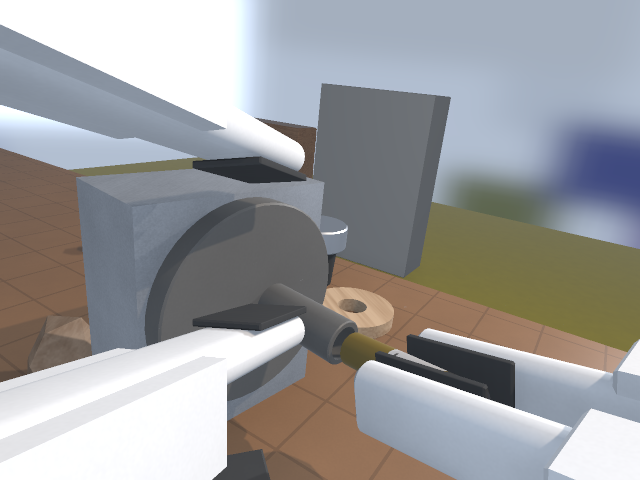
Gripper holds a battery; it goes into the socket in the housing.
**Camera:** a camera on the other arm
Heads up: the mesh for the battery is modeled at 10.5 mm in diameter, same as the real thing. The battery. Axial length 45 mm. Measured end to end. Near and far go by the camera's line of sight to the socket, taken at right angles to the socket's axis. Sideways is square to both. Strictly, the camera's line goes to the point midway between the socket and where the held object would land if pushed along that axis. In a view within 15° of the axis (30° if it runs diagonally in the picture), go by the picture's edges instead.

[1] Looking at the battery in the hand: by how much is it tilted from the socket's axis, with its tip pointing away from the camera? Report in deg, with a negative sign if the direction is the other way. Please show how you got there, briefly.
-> If it were straight, the battery would be seen about 61° from end-on
It's seen about 47° from end-on
Its back end leans 61 - 47 = 14° towards the camera, so its tip points away from the camera
Answer: 14
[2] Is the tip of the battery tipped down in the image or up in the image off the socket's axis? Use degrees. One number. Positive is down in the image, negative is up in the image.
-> 3
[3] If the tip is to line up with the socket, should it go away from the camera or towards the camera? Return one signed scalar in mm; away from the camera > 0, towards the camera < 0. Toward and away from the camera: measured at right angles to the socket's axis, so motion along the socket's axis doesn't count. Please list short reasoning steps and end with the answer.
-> Tip at [352, 348], socket at [343, 343]
Gap along the axis ≈ 3.6 mm
Pushed straight in, it lands at [343, 343]
Its miss has a component of 0.3 px towards the camera
Scale that way ≈ 1.62 px/mm
Offset = 0.3 / 1.62 = 0.2 mm
Answer: 0.2
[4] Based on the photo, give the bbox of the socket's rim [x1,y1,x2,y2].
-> [332, 326, 355, 359]
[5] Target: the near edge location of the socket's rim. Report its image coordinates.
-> [335, 338]
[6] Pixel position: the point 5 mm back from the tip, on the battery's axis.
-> [363, 354]
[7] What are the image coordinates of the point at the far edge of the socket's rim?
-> [351, 347]
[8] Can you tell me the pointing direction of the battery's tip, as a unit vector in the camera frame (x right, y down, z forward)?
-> [-0.62, -0.14, 0.77]
